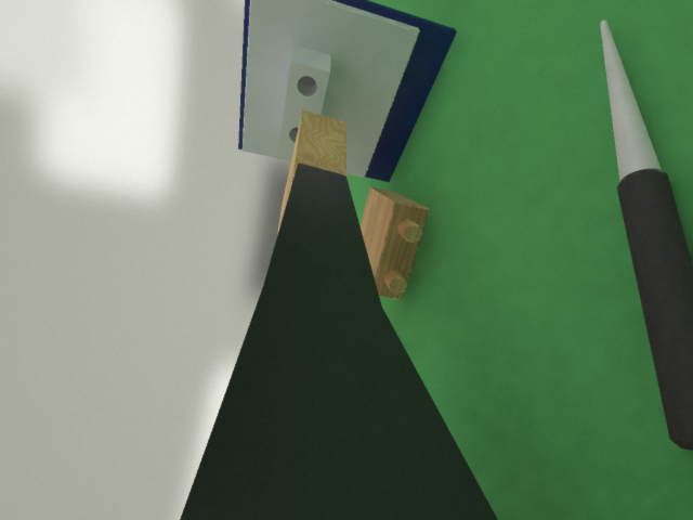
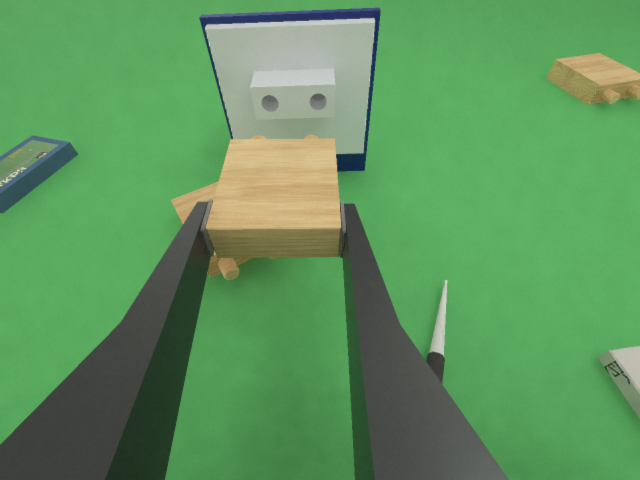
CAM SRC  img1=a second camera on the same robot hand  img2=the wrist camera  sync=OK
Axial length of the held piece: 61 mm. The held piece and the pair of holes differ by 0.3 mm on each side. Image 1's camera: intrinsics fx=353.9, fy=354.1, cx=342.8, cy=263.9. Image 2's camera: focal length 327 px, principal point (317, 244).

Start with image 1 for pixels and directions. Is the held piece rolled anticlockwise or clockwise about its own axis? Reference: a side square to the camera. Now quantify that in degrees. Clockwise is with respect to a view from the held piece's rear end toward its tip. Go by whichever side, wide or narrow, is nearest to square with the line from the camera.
8 degrees clockwise
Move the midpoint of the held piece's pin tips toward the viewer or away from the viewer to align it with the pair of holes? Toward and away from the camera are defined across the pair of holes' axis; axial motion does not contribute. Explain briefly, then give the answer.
Image 1: tip at (312, 151), pair of holes at (302, 112)
Image 2: tip at (285, 141), pair of holes at (294, 102)
Let g be the gap along the axis, d the offset away from image 1's camera, and s the offset to the right in image 1
s ≈ 6.0 mm
In image 1 it looks 14.4 mm out along the axis: 0.47 g + 0.88 d - 0.03 s = 14.4
In image 2 it looks -2.5 mm across the axis (right is positive): -0.97 d + 0.24 s = -2.5
Solving: g = 23.4 mm, d = 4.1 mm
Answer: Toward
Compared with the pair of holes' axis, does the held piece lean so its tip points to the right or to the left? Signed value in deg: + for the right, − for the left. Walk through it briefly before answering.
Tip at (312, 151)
10 mm back along its center line: (310, 165)
If it were straight, that would be at (310, 165)
The difference has a component of 0.0 px to the right
At about 2.49 px/mm, that's 0.0 / 2.49 = 0.0 mm
Its rear end leans asin(0.0 / 10) = 0° that way
Answer: 0
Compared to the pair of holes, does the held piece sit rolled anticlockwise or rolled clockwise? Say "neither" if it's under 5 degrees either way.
neither
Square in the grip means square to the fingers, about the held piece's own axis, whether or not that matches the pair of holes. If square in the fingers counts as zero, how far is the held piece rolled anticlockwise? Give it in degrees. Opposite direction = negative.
2
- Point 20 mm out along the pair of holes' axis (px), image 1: (299, 136)
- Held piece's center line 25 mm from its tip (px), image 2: (282, 176)
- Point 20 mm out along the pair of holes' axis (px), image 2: (292, 124)
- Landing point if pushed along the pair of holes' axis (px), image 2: (288, 115)
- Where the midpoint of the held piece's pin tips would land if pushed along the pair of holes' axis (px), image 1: (314, 122)
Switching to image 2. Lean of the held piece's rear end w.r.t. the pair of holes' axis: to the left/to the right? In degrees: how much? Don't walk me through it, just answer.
0 degrees
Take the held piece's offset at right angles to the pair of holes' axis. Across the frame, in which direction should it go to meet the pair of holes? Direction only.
right
